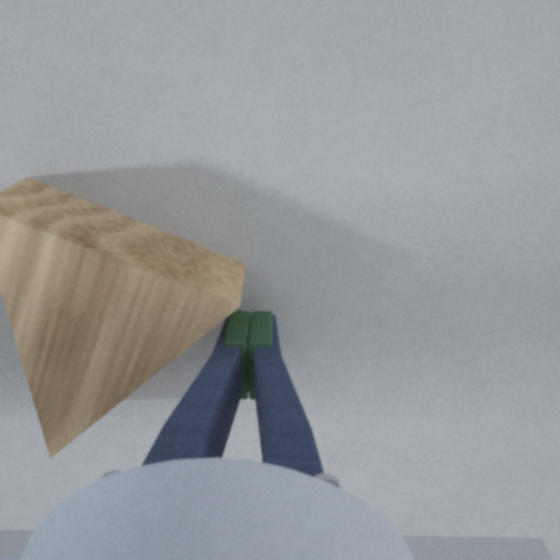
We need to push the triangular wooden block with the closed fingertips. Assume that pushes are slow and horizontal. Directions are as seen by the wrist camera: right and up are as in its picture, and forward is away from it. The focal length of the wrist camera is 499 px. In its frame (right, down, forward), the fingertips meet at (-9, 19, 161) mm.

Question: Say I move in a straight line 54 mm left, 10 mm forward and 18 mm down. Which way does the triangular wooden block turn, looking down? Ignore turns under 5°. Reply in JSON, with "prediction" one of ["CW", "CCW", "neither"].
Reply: {"prediction": "CW"}

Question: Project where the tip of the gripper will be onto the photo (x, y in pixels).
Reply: (94, 388)

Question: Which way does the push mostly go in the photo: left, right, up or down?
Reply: left

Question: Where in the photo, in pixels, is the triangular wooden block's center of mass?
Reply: (105, 310)
